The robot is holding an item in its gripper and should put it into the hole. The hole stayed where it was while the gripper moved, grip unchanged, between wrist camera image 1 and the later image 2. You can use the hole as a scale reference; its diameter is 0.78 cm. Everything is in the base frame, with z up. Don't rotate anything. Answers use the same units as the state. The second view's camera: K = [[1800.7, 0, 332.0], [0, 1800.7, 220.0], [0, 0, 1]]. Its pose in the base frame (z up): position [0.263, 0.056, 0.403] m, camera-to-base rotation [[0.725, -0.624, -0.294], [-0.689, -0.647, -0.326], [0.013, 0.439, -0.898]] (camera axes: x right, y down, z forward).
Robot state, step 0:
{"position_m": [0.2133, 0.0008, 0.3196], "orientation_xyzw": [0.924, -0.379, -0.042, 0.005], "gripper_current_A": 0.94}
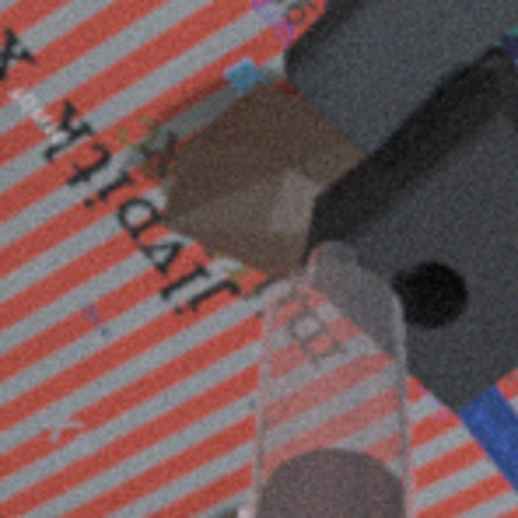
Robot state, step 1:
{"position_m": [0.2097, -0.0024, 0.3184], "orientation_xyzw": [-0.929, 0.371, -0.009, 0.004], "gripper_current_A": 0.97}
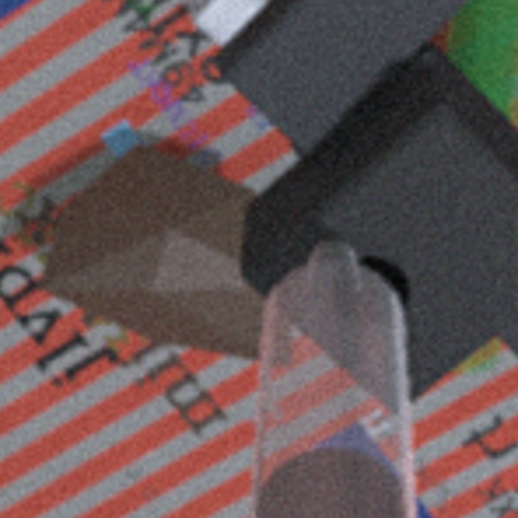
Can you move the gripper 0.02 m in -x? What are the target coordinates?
[0.1897, -0.0024, 0.3184]
